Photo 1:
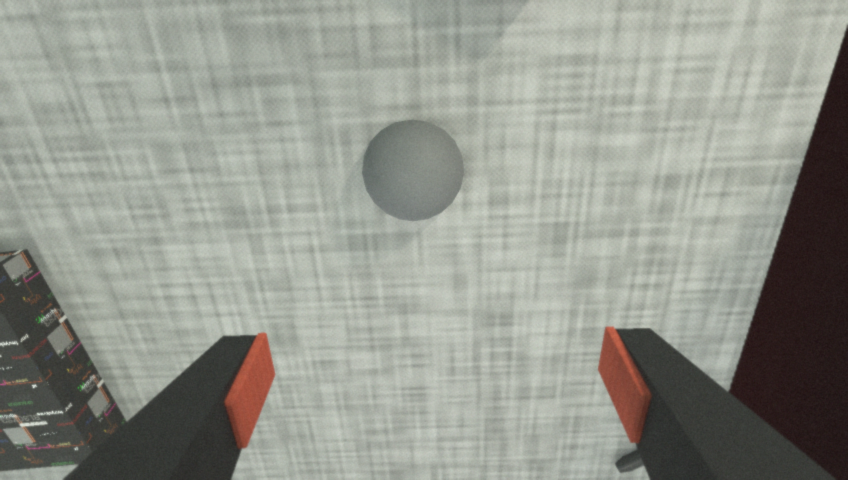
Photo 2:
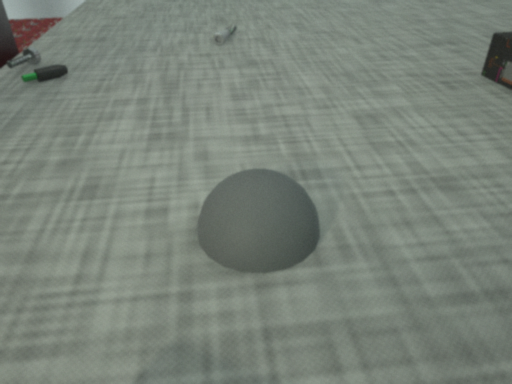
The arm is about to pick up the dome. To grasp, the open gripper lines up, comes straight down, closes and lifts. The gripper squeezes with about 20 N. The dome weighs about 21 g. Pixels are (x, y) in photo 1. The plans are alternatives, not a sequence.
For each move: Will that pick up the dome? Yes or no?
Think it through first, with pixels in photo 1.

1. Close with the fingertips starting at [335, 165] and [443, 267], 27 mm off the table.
Way in: clear.
Between the pads: nothing. They close 4 mm short of it.
Answer: No

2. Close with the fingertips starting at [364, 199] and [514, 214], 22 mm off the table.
Way in: clear.
The fingers overlap it by 4 mm from their tips.
They meet a corner or a slope.
That's too steep for friction to hold.
Answer: No
